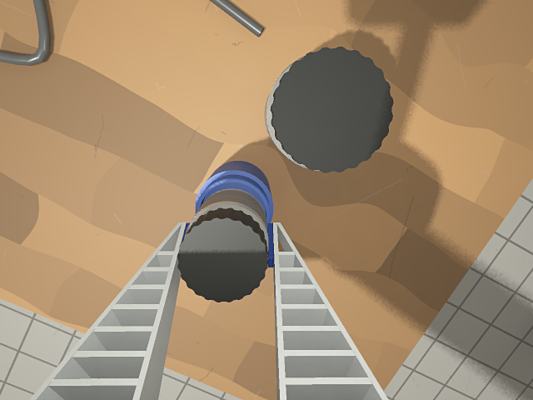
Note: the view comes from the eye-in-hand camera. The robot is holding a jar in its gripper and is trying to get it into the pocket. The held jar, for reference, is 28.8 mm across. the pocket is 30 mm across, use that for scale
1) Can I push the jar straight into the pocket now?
Yes. It's lined up and straight, so slide it straight in.
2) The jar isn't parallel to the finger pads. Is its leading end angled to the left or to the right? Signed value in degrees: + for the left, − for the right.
1
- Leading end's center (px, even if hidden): (232, 221)
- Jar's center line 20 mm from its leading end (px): (228, 236)
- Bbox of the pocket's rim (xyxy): [199, 182, 266, 247]
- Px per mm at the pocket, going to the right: 2.3
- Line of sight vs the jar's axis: 17 degrees
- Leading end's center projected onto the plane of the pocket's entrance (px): (233, 216)
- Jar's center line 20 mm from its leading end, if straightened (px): (228, 236)
